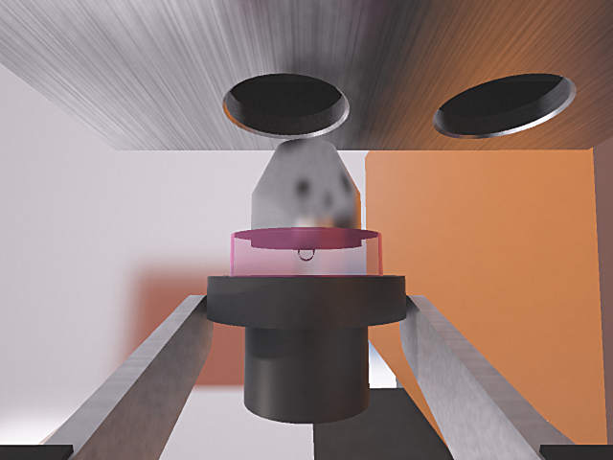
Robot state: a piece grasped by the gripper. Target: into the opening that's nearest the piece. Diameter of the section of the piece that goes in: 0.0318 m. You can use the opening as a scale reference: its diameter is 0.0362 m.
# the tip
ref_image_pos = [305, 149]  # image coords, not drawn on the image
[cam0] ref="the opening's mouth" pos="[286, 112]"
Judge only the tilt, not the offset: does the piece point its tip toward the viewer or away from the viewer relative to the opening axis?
toward
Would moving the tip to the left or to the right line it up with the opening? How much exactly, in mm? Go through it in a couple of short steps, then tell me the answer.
Tip at [305, 149], opening at [286, 112]
Gap along the axis ≈ 12.1 mm
Pushed straight in, it lands at [305, 111]
Its miss has a component of 19.4 px to the right
Scale that way ≈ 3.28 px/mm
Offset = 19.4 / 3.28 = 5.9 mm
So: left, 5.9 mm
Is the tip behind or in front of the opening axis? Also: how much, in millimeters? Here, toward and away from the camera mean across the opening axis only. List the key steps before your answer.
Tip at [305, 149], opening at [286, 112]
Gap along the axis ≈ 12.1 mm
Pushed straight in, it lands at [305, 111]
Its miss has a component of 0.6 px toward the viewer
Scale that way ≈ 1.68 px/mm
Offset = 0.6 / 1.68 = 0.4 mm
So: in front, 0.4 mm
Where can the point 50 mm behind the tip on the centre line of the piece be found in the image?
[306, 320]
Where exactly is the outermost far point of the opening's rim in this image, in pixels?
[287, 137]
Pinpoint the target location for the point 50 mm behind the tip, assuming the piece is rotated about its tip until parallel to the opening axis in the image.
[306, 321]
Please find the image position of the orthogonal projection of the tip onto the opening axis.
[286, 149]
